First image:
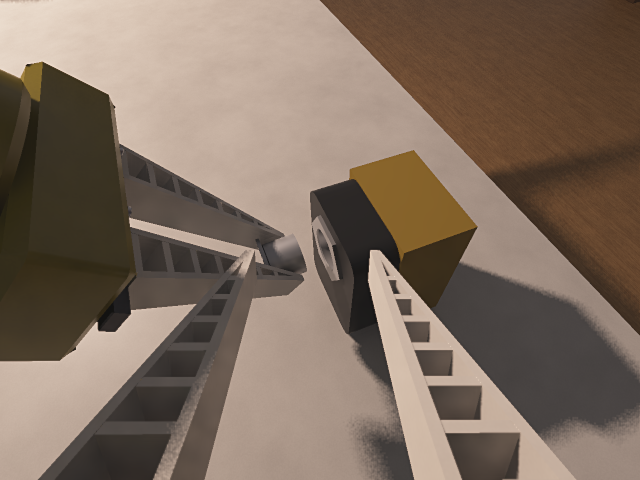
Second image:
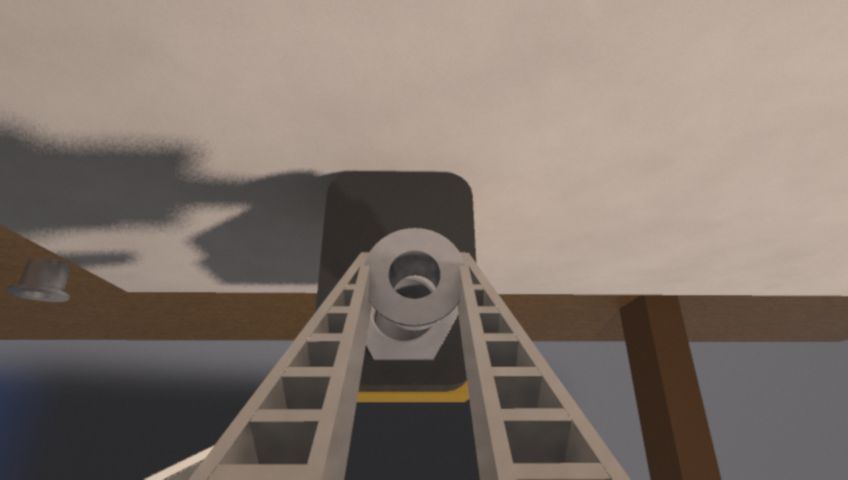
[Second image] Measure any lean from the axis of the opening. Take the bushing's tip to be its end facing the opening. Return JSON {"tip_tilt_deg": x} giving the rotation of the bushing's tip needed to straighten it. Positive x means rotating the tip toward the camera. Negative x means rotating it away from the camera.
{"tip_tilt_deg": -2}

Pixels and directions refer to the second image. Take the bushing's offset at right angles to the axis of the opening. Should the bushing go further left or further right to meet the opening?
left
